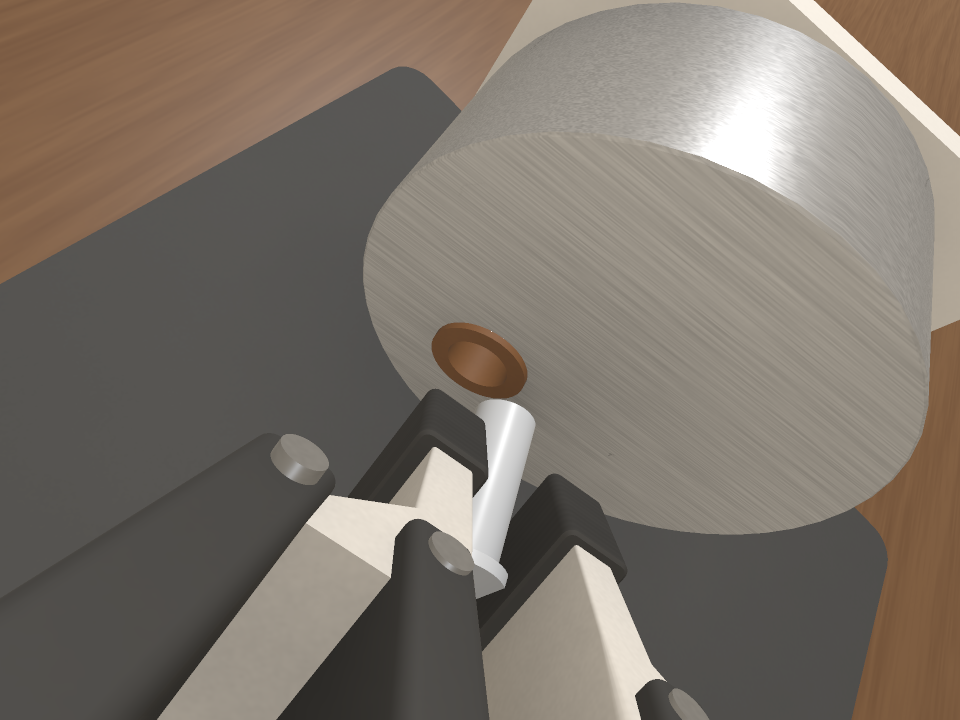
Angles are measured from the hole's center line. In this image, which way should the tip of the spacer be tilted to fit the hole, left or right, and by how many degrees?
Right, 8.0 degrees

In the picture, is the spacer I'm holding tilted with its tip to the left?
Yes

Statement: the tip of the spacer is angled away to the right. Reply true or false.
false

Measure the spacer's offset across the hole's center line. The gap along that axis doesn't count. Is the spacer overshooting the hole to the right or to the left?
right

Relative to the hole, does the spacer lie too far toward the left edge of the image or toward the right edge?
It lies too far toward the right edge.

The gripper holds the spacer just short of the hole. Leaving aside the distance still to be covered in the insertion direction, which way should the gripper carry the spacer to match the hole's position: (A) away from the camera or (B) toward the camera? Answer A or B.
B

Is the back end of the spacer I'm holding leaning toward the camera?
Yes.
